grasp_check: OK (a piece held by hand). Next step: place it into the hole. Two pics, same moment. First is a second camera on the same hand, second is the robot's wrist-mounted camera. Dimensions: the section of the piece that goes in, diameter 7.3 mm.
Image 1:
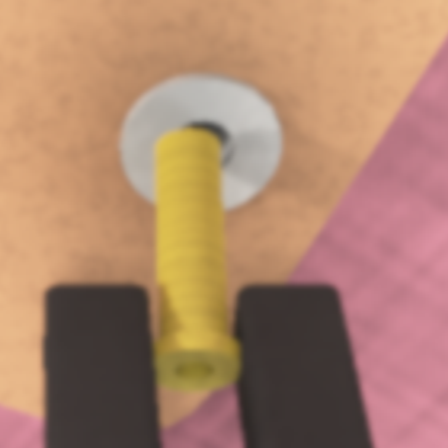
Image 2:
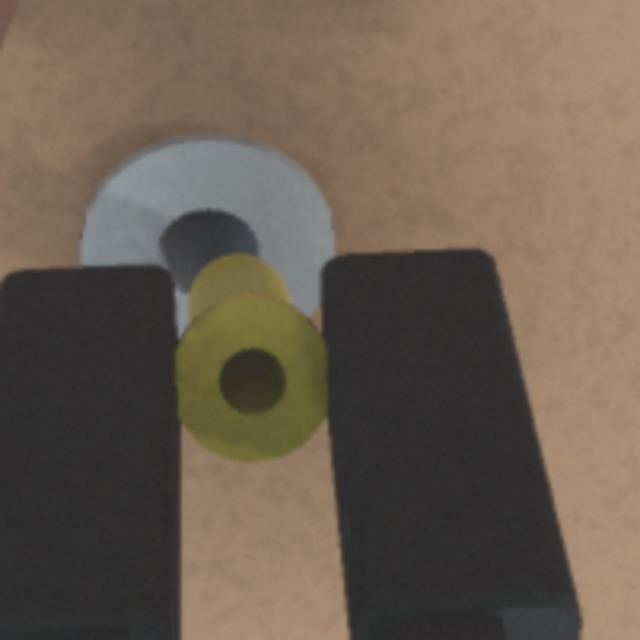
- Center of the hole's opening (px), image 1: [201, 148]
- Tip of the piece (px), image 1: [187, 147]
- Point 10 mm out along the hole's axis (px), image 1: [210, 199]
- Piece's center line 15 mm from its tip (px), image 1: [191, 265]
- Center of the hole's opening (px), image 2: [208, 254]
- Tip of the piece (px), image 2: [239, 305]
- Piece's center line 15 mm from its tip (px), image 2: [245, 343]
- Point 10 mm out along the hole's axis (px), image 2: [209, 328]
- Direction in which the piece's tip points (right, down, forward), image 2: [-0.02, -0.08, 1.00]
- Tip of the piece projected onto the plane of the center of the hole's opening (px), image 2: [238, 280]
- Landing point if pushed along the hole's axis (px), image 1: [184, 131]

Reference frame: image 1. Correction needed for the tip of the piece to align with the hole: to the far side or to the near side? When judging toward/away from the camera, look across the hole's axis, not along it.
Far side

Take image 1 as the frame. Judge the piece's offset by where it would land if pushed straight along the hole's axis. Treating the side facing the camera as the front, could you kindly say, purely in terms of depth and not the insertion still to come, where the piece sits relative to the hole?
In front of it

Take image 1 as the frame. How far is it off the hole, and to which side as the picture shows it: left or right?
1.6 mm to the left

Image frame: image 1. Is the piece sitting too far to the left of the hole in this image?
Yes

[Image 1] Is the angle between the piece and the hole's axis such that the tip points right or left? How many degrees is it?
6 deg right

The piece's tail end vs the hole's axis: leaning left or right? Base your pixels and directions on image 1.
Left

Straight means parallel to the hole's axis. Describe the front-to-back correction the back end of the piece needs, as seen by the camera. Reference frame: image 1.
Leaning toward the camera

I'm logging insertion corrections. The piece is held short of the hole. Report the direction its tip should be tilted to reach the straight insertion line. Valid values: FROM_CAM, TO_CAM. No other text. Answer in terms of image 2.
TO_CAM

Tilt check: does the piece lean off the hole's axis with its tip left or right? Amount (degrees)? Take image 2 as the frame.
1 deg left

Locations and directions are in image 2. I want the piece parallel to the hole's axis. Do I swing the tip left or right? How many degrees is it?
1 deg right
